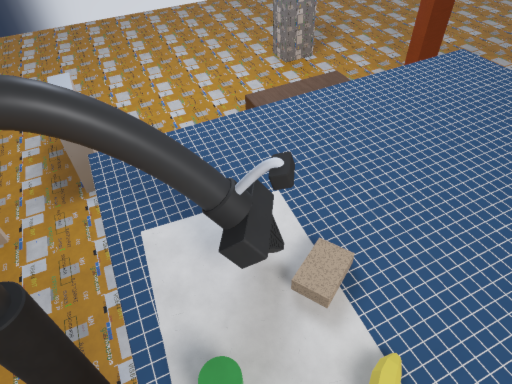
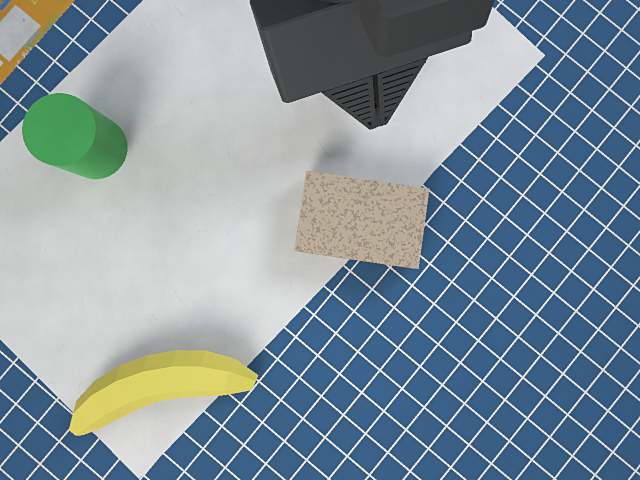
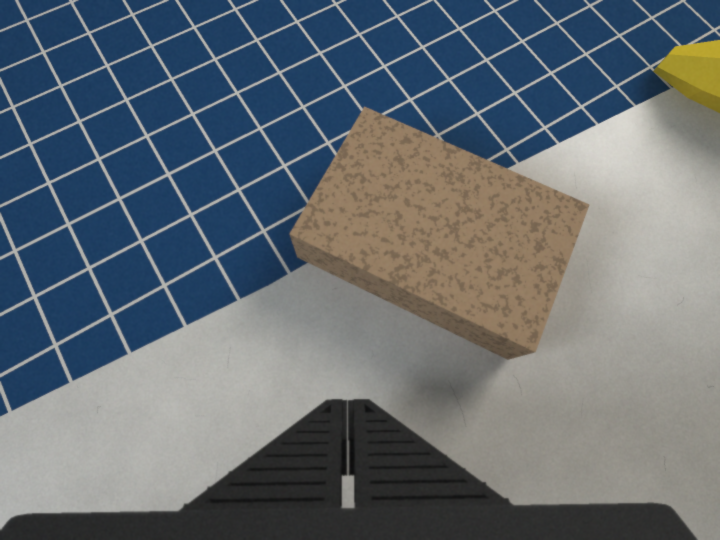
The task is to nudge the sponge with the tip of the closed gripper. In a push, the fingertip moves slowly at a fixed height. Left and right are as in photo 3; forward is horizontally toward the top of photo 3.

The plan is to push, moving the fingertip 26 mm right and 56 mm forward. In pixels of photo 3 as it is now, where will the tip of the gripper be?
(420, 253)

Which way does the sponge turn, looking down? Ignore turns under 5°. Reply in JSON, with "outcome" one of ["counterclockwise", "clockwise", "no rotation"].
{"outcome": "no rotation"}

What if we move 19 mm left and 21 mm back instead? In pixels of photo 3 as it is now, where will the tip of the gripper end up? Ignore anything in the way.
(284, 488)

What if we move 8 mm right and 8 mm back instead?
(372, 442)

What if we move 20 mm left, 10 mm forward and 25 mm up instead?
(273, 381)

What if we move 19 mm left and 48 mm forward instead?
(294, 275)
